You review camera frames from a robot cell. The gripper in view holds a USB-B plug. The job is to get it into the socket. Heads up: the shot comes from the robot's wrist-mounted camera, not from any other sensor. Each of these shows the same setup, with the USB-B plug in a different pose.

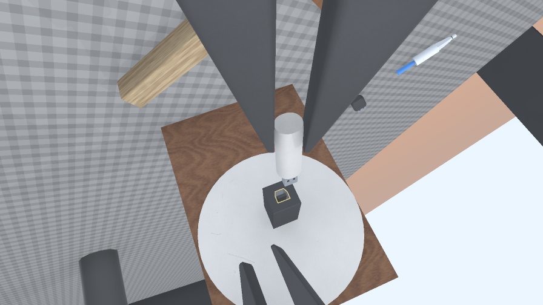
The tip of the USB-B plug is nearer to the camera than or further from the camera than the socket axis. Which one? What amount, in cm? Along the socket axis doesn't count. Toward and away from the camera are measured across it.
Nearer, 0.03 cm

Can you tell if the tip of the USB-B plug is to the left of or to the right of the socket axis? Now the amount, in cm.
Right, 0.35 cm

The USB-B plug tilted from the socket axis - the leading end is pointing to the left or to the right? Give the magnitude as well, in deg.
Right, 3 degrees
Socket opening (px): [281, 195]

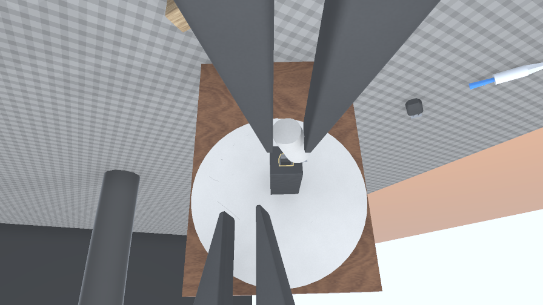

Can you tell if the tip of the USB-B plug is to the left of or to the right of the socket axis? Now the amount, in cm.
Right, 0.87 cm

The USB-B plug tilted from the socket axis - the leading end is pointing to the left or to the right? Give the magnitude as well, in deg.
Right, 10 degrees
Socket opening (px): [285, 159]

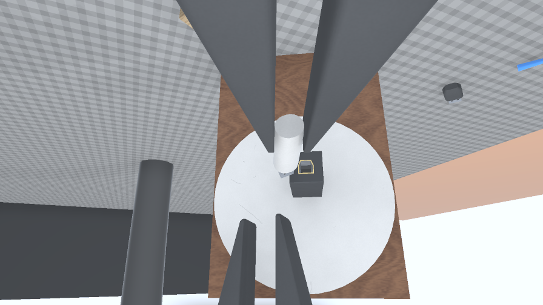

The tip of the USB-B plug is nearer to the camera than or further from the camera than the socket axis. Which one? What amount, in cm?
Nearer, 0.14 cm

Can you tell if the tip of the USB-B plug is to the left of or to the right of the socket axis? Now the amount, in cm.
Left, 1.28 cm

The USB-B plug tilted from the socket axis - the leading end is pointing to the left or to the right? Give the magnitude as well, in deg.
Left, 7 degrees
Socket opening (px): [305, 166]

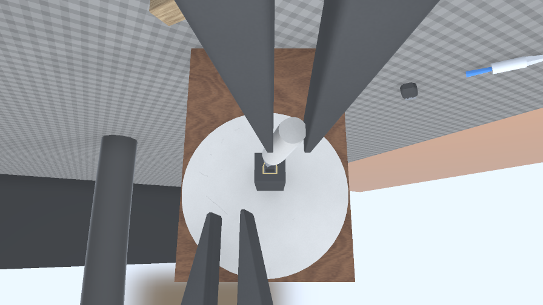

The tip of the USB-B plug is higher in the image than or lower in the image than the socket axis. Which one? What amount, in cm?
Higher, 0.15 cm

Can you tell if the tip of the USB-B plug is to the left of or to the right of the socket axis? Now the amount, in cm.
0.00 cm

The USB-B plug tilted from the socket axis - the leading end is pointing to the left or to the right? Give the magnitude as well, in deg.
Left, 11 degrees
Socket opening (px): [269, 167]

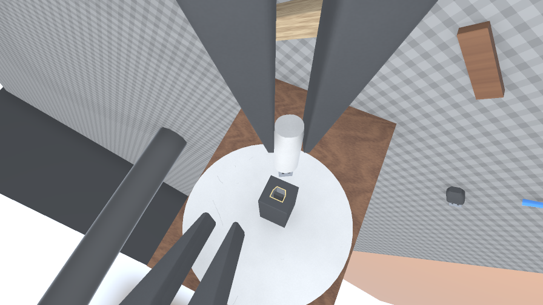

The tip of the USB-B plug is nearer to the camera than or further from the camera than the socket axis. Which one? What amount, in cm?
Further, 0.77 cm

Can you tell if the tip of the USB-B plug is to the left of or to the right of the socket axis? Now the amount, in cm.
Right, 0.27 cm

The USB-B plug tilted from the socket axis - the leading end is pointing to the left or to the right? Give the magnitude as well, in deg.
0 degrees
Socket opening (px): [278, 193]

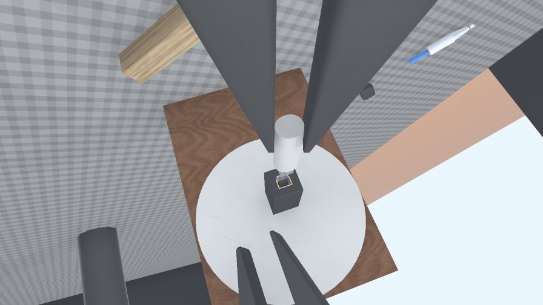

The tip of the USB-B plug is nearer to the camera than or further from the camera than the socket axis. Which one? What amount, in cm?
Further, 0.01 cm

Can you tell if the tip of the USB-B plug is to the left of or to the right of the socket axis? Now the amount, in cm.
0.00 cm

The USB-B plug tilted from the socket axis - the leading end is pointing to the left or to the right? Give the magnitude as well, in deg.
0 degrees
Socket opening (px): [283, 180]

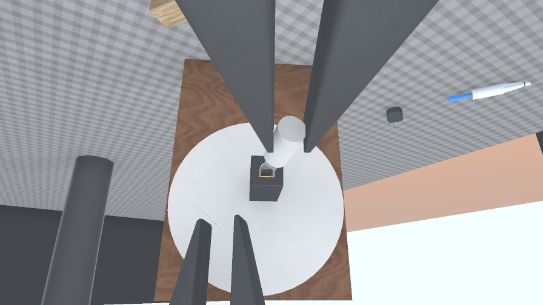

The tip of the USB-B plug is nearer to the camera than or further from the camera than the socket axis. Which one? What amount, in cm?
Further, 0.25 cm

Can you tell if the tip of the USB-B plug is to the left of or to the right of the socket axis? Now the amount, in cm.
Right, 0.22 cm

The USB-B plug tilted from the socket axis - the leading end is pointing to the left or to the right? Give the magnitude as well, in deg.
Left, 5 degrees
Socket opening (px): [267, 170]

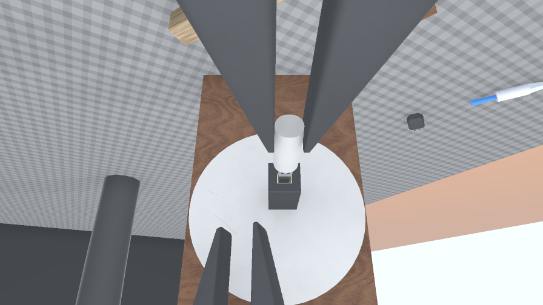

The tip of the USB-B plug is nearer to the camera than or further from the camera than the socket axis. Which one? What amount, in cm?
0.00 cm

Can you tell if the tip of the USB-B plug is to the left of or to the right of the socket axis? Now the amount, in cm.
0.00 cm

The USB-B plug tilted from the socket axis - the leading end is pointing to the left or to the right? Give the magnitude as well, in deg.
0 degrees
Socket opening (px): [284, 176]
